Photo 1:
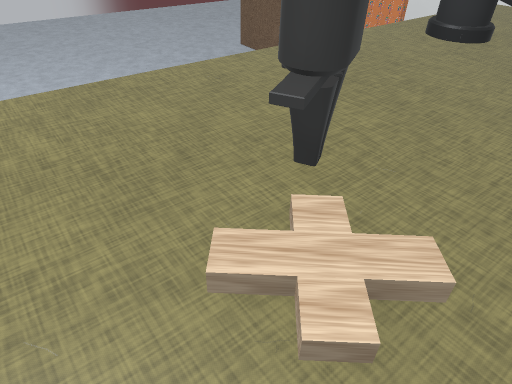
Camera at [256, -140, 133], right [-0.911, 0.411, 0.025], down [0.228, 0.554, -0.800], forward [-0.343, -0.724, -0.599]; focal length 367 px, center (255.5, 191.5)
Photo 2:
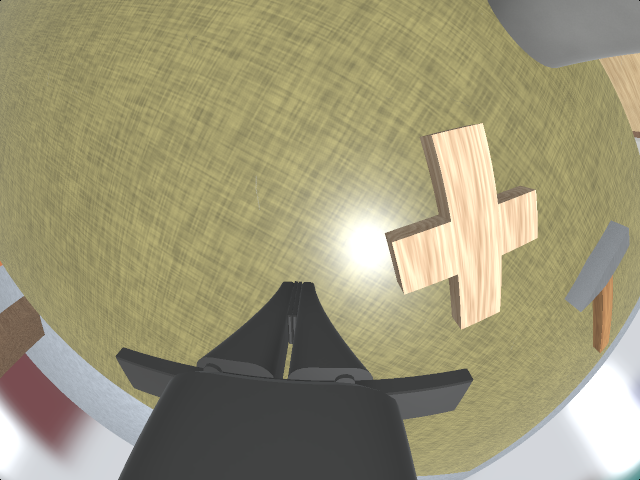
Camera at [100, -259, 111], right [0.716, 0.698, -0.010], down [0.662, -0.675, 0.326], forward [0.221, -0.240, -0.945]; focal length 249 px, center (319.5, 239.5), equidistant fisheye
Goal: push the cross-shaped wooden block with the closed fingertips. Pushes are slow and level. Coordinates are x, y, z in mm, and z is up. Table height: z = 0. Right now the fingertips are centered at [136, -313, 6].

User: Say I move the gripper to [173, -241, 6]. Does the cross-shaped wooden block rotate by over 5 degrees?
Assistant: No

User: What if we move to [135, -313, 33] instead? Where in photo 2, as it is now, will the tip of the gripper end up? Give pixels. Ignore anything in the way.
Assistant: [290, 327]
